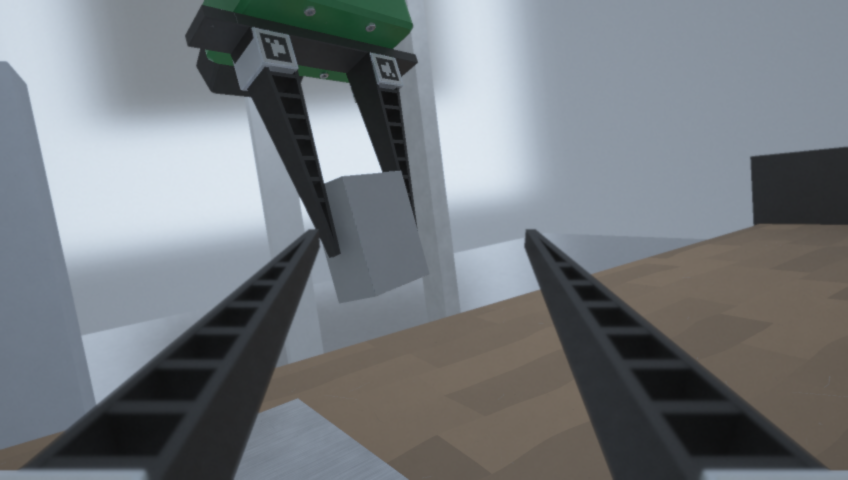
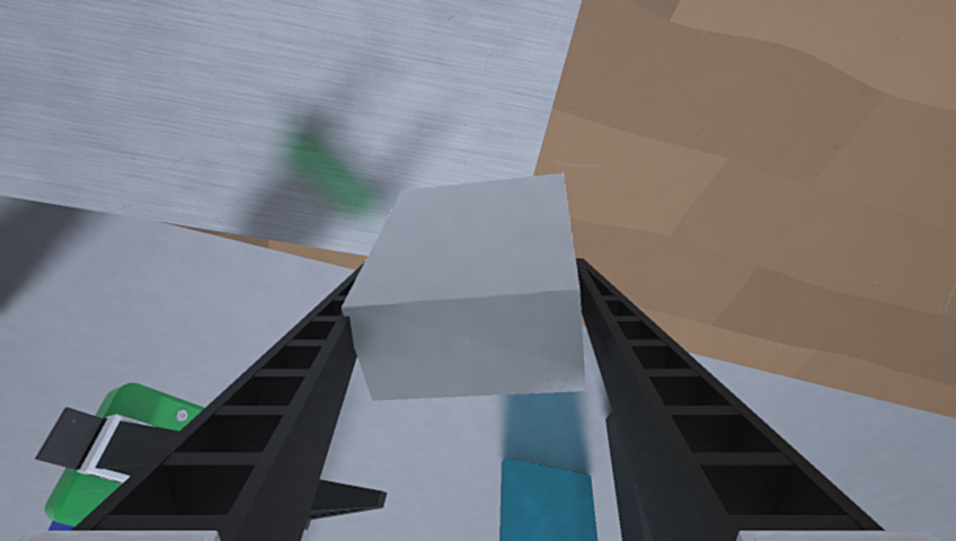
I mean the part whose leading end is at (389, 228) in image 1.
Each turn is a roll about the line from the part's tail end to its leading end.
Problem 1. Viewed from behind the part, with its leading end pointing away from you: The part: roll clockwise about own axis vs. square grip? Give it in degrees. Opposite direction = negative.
5

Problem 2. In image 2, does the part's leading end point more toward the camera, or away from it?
Away
